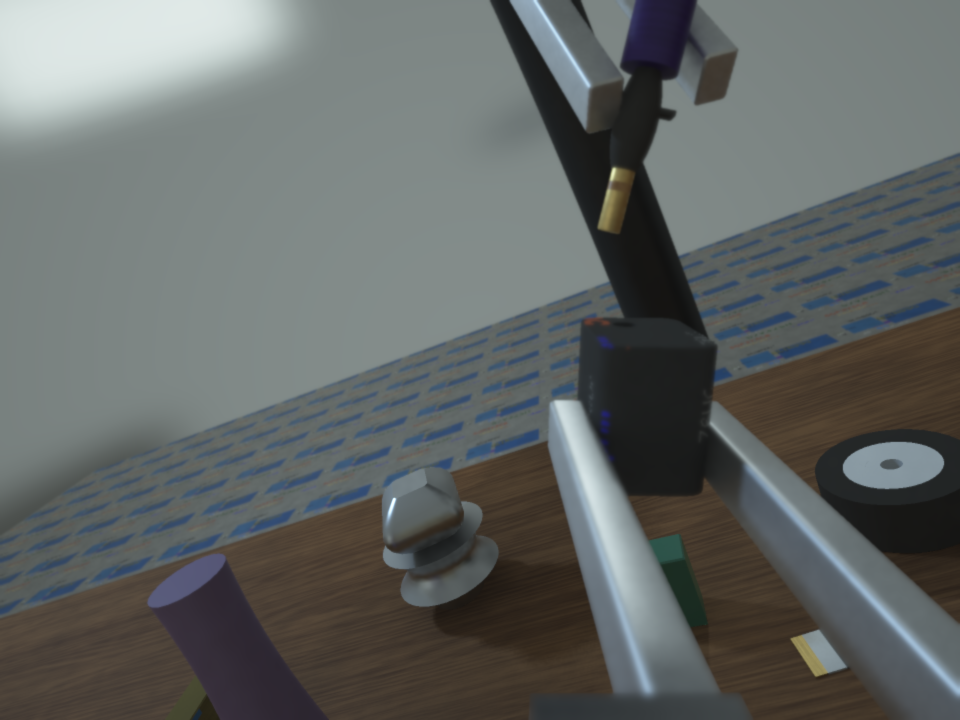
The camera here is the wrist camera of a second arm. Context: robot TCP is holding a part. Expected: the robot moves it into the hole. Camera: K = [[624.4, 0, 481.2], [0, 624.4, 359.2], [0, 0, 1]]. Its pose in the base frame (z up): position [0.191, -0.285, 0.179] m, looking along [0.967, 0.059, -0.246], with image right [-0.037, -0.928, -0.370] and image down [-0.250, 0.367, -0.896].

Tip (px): (608, 231)
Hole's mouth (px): (624, 324)
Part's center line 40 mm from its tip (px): (659, 28)
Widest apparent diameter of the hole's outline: 24 px
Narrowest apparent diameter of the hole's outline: 4 px
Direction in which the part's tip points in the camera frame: [-0.21, 0.96, 0.18]
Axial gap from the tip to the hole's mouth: 19.0 mm
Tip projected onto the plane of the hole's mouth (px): (603, 320)

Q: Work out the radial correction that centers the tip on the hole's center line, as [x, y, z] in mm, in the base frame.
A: [-4.1, -3.3, -1.3]

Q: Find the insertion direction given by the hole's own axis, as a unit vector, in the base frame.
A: [0.00, 0.38, -0.93]

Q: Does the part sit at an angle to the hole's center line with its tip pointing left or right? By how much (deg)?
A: Left, 11°

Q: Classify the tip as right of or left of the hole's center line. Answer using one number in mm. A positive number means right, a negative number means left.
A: -4.5

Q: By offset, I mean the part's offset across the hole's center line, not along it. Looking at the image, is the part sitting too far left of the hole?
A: Yes

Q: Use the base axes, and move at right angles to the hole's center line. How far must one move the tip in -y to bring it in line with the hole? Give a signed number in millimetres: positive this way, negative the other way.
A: 3.3

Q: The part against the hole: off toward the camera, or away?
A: away

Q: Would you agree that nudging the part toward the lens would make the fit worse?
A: No

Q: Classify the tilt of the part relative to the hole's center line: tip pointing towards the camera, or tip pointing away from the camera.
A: Towards

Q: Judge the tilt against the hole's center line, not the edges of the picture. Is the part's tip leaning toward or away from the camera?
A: It's leaning toward the camera.

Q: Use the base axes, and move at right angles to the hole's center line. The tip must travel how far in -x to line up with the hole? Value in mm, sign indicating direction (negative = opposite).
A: 4.1
